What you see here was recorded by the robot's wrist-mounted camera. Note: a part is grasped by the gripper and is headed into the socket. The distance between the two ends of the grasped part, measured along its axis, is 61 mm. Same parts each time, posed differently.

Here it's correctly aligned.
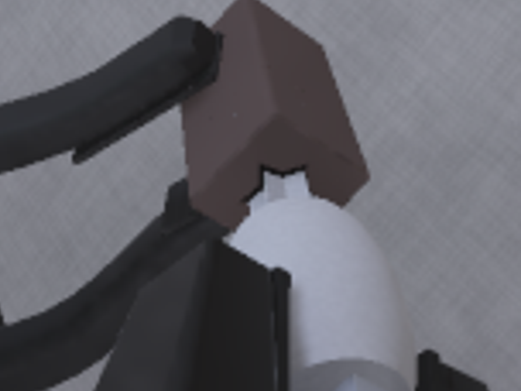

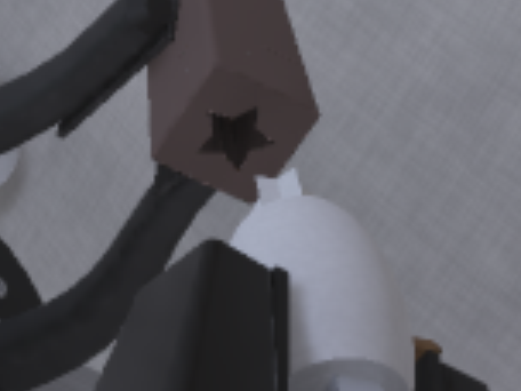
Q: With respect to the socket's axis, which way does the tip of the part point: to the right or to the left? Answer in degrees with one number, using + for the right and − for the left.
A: 0
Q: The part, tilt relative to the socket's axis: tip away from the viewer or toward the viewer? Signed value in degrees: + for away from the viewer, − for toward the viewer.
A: 0
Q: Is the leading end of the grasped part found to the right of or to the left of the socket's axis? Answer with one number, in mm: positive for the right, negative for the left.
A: 3.8
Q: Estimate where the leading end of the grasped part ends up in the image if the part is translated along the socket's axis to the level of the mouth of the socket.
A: (271, 153)

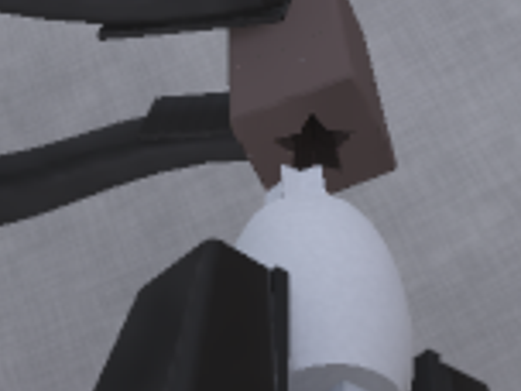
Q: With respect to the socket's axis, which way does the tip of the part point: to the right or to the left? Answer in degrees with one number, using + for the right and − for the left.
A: 0
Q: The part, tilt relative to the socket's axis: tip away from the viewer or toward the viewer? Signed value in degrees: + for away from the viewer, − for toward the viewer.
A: 0
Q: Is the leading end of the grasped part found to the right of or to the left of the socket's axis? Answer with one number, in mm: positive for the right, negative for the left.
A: -2.4
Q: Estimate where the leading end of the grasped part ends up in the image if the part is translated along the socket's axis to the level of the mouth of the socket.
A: (295, 162)

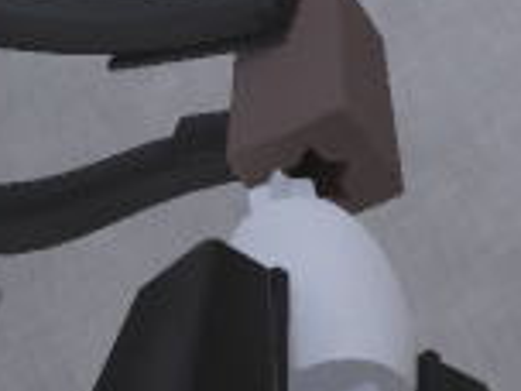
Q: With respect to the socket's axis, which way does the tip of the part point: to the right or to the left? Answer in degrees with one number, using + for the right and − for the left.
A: -8
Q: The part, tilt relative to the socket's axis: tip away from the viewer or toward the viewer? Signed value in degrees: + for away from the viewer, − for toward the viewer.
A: 5
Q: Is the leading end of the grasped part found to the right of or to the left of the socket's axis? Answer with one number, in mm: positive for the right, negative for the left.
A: -4.0
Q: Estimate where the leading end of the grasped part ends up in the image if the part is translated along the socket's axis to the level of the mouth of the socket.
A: (280, 188)

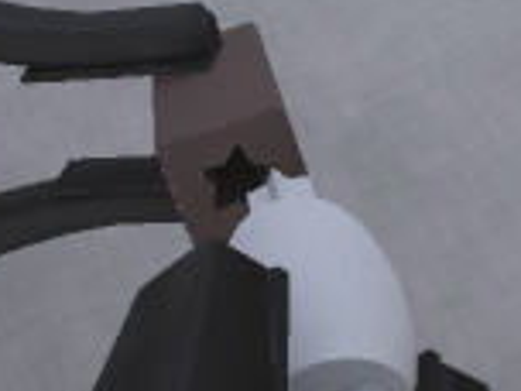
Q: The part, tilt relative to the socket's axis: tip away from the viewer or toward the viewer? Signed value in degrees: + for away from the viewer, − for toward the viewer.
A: -9
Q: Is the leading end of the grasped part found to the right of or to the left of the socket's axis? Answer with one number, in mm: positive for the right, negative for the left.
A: 4.4
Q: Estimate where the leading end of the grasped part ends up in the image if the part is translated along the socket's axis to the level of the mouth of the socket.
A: (278, 184)

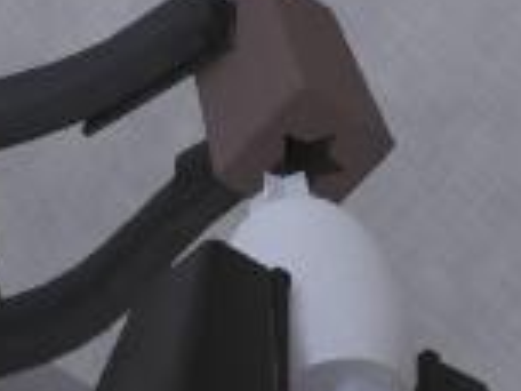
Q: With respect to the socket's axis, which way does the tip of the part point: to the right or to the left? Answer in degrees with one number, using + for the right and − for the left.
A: 2
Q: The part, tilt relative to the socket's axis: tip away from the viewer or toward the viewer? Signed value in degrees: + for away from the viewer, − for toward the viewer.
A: 3
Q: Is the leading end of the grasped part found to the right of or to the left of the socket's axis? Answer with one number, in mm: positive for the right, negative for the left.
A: -3.8
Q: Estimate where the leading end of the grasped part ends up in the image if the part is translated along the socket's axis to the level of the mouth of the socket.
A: (280, 190)

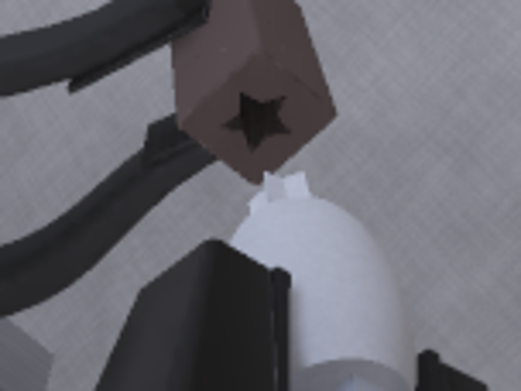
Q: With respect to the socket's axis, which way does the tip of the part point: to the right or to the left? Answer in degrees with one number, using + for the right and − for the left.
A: 0
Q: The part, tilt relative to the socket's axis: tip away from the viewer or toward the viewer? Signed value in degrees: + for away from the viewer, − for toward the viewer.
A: 0
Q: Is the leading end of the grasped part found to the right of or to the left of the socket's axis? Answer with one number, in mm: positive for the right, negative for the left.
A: 0.8
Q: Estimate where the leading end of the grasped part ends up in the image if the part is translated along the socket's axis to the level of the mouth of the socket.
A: (262, 111)

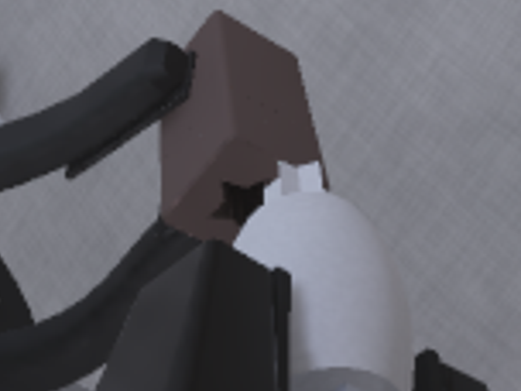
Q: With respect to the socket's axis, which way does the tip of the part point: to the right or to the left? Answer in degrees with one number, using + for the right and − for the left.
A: 3
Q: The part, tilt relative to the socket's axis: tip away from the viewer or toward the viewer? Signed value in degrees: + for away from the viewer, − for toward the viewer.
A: -1
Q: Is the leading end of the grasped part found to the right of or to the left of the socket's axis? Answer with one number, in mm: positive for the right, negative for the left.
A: 6.3
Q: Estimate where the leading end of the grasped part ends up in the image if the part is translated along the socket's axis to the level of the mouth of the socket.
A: (289, 149)
